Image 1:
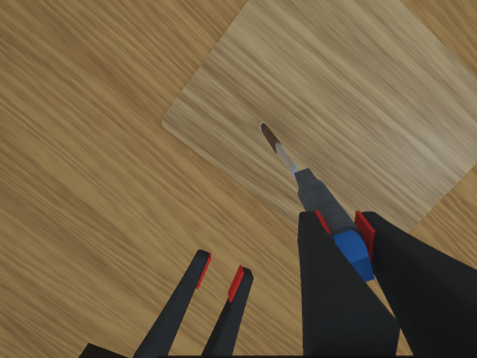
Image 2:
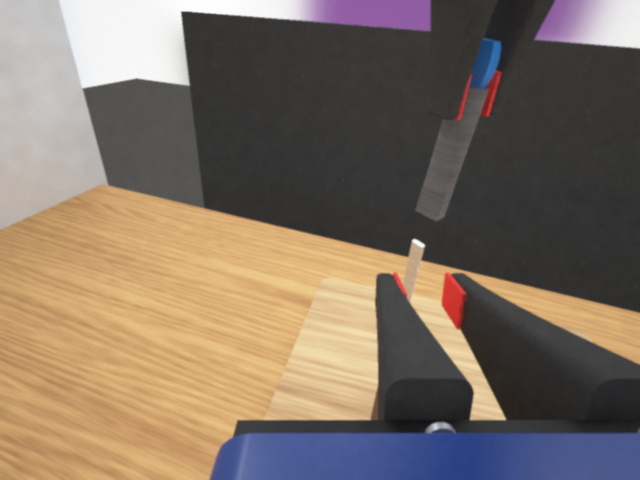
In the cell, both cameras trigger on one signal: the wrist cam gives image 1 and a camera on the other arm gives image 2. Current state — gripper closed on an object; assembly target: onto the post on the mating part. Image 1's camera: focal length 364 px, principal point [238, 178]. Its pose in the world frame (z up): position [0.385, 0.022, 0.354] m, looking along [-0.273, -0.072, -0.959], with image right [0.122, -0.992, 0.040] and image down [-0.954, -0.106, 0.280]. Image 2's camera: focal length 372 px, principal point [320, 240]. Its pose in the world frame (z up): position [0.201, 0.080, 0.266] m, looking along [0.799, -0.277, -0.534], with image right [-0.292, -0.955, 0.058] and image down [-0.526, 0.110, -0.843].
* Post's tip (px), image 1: [294, 170]
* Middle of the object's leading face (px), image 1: [304, 180]
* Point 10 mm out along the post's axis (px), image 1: [298, 175]
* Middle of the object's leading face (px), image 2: [429, 213]
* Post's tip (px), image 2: [418, 243]
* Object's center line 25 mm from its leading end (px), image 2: [444, 167]
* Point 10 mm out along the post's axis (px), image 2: [422, 226]
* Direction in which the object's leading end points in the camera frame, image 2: [-0.10, 0.81, 0.58]
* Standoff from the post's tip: 0.017 m
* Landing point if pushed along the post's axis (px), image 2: [422, 243]
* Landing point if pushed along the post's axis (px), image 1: [297, 171]

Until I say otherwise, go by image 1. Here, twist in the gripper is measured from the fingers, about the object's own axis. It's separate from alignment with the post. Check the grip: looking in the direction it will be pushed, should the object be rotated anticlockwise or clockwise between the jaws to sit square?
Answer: It should be rotated clockwise between the jaws.

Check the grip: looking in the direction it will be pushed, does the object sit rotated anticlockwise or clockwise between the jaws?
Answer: It sits rotated anticlockwise between the jaws.

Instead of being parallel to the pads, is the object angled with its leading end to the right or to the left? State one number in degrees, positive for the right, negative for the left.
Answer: -3

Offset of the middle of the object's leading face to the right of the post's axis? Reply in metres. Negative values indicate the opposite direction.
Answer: 0.002

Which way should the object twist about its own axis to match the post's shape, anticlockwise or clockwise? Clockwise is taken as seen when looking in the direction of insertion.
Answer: Clockwise

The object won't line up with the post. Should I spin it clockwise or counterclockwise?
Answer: Spin it 10° clockwise.

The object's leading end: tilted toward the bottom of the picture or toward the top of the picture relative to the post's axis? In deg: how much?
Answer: 4° up
